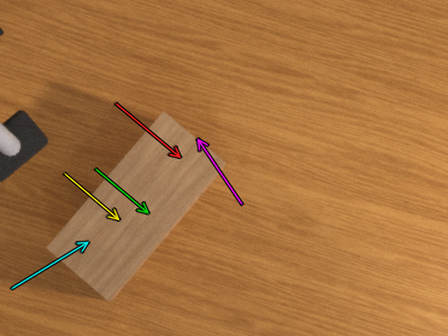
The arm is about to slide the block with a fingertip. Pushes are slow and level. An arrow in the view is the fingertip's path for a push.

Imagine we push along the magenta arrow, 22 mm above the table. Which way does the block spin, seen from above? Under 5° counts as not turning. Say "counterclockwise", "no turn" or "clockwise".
counterclockwise
